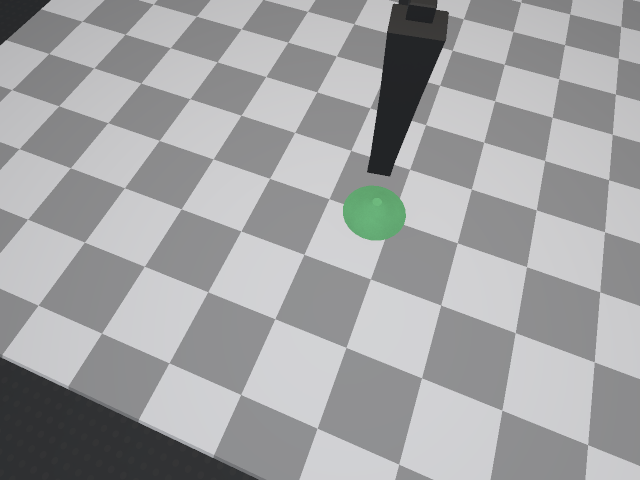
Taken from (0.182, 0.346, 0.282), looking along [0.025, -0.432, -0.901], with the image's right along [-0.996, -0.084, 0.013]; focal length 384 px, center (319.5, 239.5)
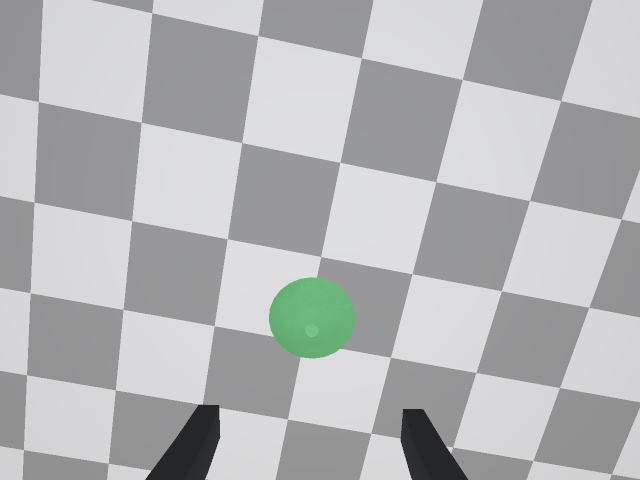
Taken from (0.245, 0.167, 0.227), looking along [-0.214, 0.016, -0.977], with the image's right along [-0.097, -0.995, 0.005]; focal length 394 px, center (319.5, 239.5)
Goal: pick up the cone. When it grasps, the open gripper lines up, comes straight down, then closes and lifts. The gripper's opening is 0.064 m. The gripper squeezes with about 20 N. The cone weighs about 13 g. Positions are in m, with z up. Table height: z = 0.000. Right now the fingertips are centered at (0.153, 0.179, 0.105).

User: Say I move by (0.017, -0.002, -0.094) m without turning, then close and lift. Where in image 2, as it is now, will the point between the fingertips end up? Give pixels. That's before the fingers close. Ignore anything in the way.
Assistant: (314, 288)

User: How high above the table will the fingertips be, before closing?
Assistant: 0.012 m

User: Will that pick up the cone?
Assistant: No

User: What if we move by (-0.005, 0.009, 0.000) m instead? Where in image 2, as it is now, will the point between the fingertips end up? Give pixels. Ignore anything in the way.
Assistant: (285, 437)

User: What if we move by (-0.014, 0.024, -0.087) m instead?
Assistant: (274, 346)
